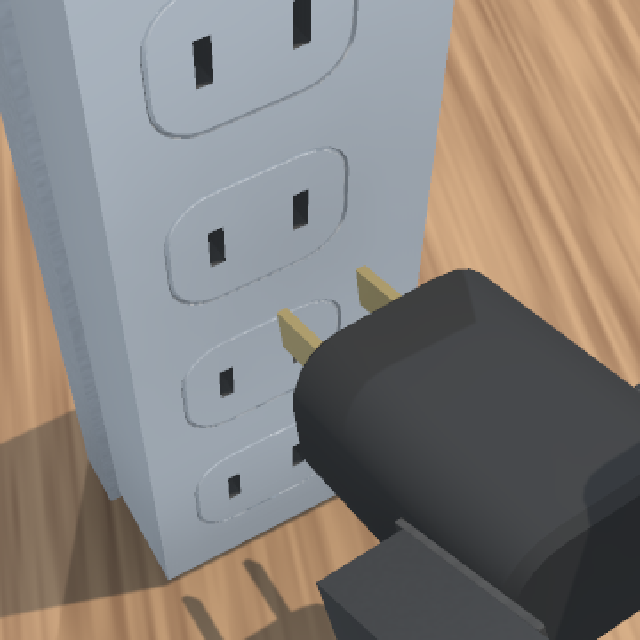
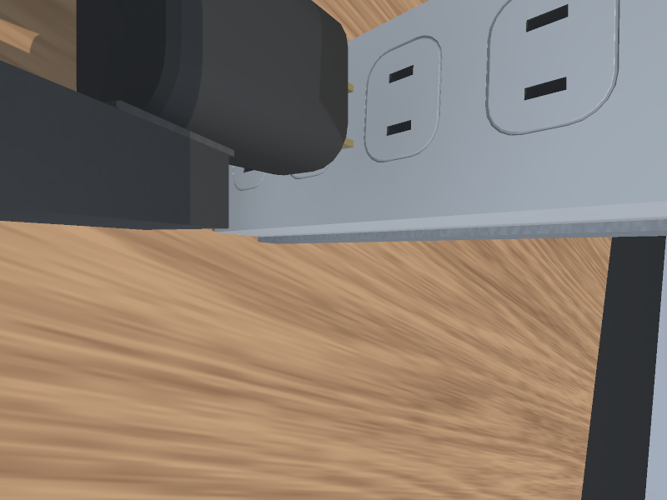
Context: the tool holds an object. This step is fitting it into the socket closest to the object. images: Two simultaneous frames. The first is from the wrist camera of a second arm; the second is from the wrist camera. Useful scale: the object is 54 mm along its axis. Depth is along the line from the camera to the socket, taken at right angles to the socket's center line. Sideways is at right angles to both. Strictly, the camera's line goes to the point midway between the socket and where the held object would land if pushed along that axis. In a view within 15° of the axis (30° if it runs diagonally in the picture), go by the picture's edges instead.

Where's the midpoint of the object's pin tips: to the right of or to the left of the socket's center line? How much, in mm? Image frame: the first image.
0.7 mm right
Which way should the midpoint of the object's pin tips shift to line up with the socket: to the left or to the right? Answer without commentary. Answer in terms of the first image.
left
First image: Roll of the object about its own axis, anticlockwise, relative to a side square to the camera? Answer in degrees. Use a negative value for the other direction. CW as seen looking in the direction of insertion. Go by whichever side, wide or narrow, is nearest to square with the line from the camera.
-28.0
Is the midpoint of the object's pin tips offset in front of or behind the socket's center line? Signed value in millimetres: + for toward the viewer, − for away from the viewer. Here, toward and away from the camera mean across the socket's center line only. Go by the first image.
-10.5
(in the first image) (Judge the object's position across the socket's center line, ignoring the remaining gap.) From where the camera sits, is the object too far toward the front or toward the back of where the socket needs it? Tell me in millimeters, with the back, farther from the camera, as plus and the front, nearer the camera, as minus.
+10.5 mm
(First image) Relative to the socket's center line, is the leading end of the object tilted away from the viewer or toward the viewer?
away
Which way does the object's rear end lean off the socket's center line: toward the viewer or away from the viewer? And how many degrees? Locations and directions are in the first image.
10.5° toward
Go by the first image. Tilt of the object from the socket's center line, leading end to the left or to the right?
left
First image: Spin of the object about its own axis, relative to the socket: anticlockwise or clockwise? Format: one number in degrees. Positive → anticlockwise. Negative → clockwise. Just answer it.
+0.3
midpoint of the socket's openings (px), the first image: (259, 228)
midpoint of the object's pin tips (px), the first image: (322, 304)
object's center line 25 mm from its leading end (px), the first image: (441, 411)
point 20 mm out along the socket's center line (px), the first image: (339, 335)
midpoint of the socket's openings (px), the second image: (399, 101)
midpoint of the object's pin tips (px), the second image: (342, 119)
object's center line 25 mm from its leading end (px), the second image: (269, 84)
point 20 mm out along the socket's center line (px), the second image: (337, 70)
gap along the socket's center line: 8.9 mm
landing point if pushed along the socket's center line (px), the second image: (368, 129)
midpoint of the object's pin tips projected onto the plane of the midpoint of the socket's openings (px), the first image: (288, 260)
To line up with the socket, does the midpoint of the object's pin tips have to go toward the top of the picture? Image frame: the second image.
yes
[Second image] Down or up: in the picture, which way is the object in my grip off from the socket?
down
